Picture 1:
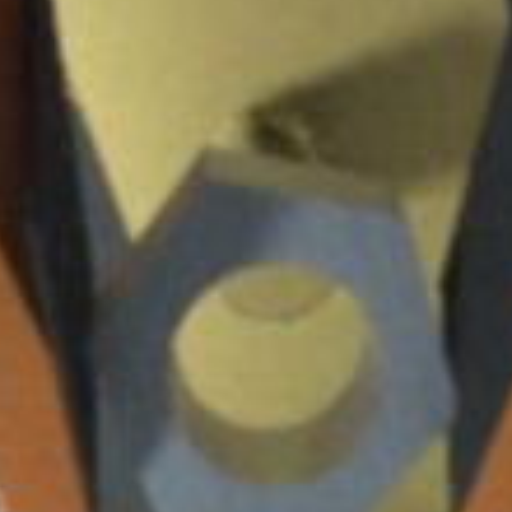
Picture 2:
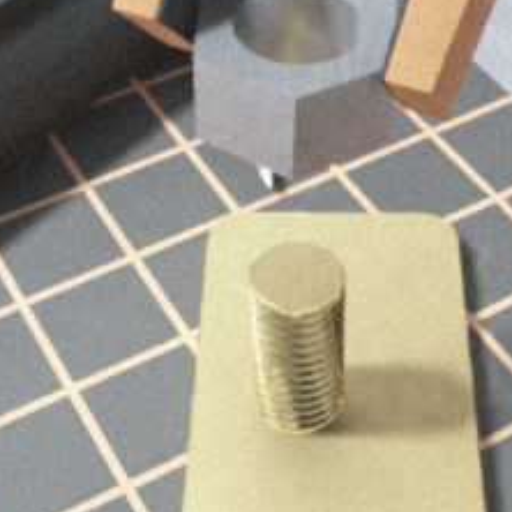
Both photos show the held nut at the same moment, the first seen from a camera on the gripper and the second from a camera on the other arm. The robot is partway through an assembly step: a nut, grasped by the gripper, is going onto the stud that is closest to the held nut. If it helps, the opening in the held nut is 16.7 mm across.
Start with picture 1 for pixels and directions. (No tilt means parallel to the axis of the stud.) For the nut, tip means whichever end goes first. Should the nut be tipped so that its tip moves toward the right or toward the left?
Its tip should move toward the right.
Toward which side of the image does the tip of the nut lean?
Left
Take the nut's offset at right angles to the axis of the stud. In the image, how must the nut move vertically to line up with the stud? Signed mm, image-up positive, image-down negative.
-1.0 mm
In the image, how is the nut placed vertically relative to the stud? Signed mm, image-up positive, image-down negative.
+1.0 mm
